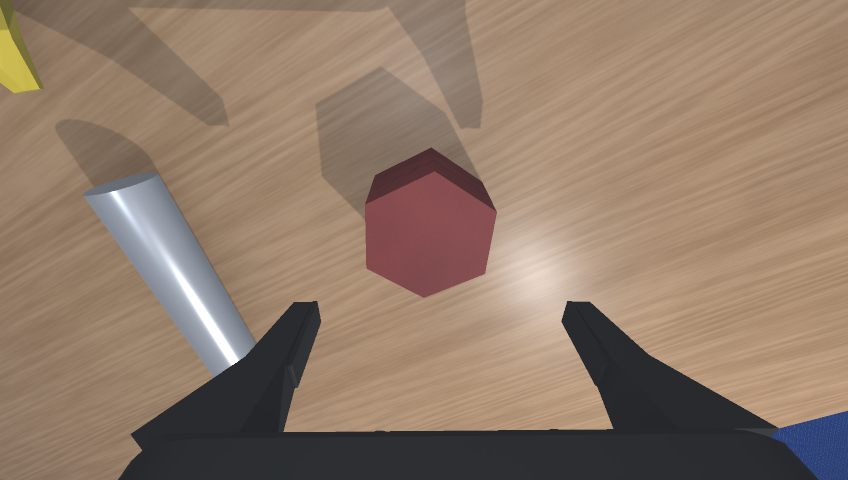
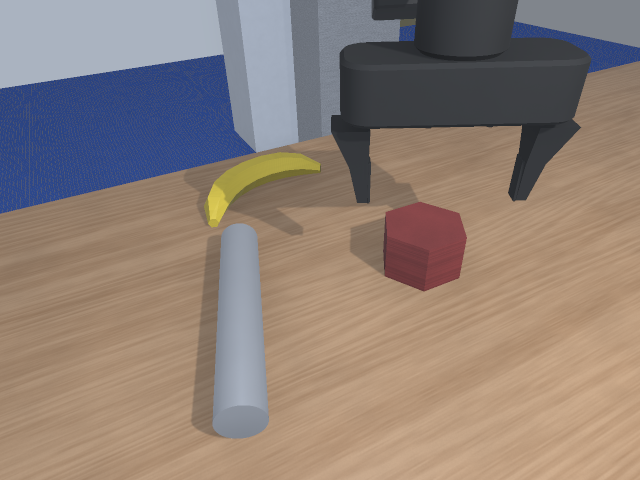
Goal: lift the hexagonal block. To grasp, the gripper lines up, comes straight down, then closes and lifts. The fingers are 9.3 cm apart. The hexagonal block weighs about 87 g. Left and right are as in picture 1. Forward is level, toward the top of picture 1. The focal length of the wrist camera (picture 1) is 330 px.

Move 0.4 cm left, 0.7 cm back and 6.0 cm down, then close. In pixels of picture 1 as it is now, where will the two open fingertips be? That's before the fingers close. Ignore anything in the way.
(342, 246) and (511, 246)

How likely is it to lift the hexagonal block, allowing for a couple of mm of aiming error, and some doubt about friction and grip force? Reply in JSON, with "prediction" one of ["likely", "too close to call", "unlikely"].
{"prediction": "too close to call"}

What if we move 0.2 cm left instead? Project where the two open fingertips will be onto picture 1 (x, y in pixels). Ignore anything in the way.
(313, 311) and (557, 310)

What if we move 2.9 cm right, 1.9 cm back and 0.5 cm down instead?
(399, 336) and (617, 335)
